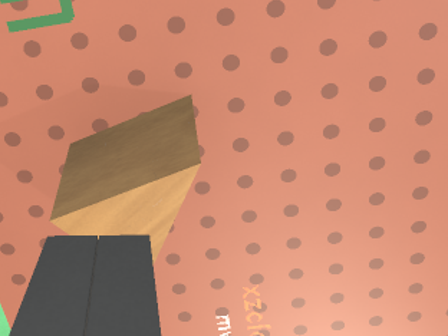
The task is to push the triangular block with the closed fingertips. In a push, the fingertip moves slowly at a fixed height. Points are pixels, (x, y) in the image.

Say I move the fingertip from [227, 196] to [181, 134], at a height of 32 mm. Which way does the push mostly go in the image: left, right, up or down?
up

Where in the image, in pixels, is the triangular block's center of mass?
[132, 182]

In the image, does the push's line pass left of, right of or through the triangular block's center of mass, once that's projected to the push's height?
Right of it

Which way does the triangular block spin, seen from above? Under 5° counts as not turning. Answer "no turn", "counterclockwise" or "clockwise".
counterclockwise
